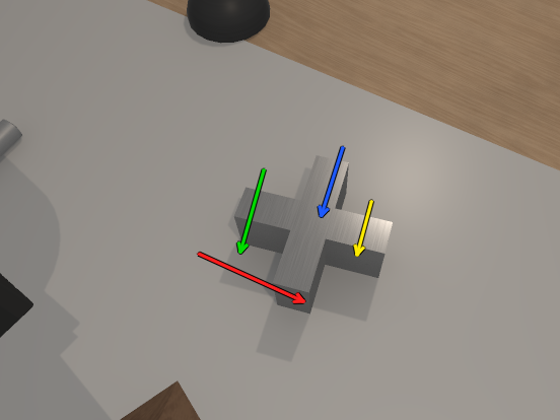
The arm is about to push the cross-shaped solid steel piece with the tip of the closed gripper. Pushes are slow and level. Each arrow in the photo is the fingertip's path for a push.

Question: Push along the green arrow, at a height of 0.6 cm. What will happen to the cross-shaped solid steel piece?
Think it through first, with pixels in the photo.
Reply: The push goes from (263, 170) to (240, 251).
In the photo, it goes mostly down.
The center of mass is at (313, 233). Projected to the push's height, it's at (313, 242).
The push's line passes left of the center of mass.
Pushing down, left of the center of mass, turns it counterclockwise.
Answer: It slides, and turns counterclockwise by about 40° (seen from above).
